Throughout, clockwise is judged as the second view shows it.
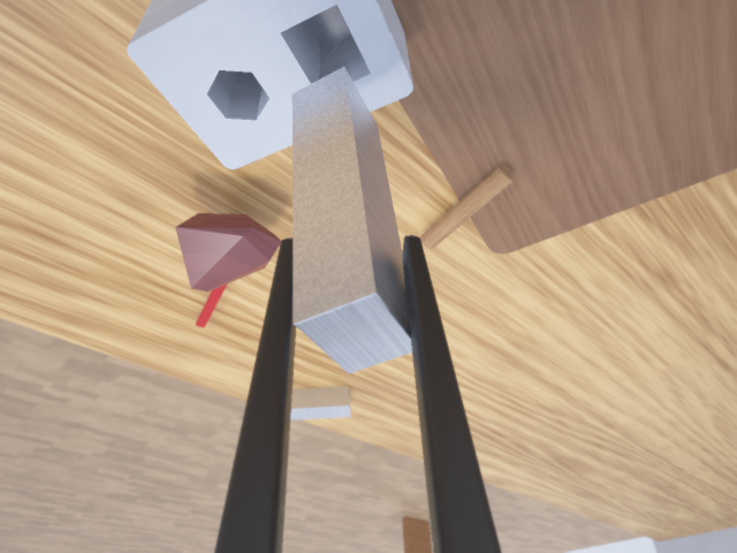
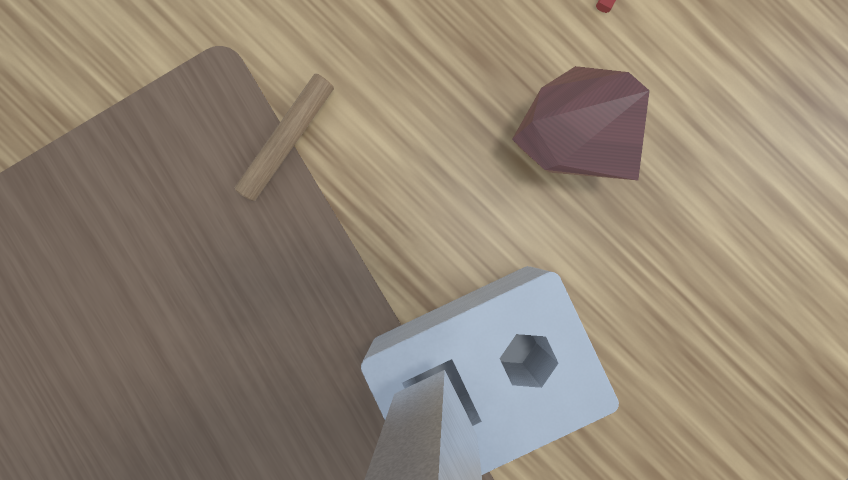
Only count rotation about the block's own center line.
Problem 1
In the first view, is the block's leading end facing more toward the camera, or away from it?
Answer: Away
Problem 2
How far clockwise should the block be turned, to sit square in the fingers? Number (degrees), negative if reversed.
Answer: +26
